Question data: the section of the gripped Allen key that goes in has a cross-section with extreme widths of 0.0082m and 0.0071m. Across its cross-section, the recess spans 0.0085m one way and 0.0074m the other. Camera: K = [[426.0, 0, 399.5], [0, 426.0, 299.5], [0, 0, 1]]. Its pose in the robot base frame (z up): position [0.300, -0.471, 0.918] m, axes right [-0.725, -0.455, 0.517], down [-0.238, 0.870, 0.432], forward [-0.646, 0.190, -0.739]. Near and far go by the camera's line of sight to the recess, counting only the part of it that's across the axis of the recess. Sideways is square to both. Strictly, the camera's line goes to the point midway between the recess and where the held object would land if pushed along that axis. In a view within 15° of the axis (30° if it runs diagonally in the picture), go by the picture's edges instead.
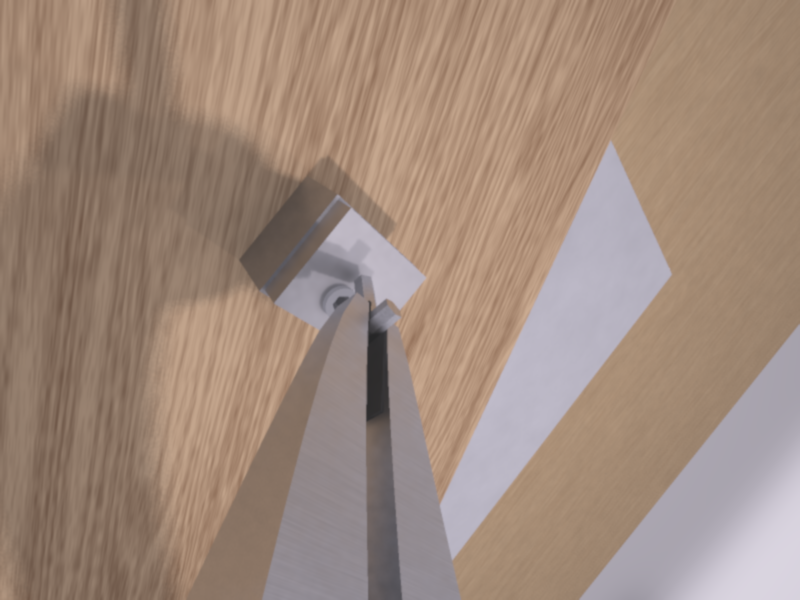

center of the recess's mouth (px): (342, 304)
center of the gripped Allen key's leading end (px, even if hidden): (363, 282)
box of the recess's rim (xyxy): [332, 296, 350, 312]
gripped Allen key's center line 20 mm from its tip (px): (367, 308)
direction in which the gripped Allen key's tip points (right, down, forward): [-0.13, -0.52, 0.85]
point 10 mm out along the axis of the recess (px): (352, 315)
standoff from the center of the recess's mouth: 1.5 mm
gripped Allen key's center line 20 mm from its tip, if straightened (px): (388, 304)
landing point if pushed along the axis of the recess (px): (362, 281)
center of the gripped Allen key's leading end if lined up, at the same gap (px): (343, 306)
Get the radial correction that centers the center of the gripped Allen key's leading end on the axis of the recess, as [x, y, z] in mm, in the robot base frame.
[3.7, 12.1, 0.0]
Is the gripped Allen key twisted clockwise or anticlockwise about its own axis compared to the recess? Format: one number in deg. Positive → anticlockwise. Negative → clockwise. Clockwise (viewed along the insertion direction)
-0.6
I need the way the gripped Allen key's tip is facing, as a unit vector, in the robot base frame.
[-0.33, -0.23, -0.92]
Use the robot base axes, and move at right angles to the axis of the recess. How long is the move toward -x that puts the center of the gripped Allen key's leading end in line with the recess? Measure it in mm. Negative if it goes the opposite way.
-3.7
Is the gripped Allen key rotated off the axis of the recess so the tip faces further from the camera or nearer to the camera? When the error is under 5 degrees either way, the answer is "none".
further
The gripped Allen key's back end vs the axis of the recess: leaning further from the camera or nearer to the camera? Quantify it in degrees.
nearer, 13.3 degrees
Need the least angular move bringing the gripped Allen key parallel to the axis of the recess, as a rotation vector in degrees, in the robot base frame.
[13, -19, 0]
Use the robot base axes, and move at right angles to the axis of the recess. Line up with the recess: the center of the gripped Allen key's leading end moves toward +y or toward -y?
+y
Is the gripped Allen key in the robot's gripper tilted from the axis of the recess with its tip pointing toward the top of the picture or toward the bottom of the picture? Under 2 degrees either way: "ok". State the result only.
up
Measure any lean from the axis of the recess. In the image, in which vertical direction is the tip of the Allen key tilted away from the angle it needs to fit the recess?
Up
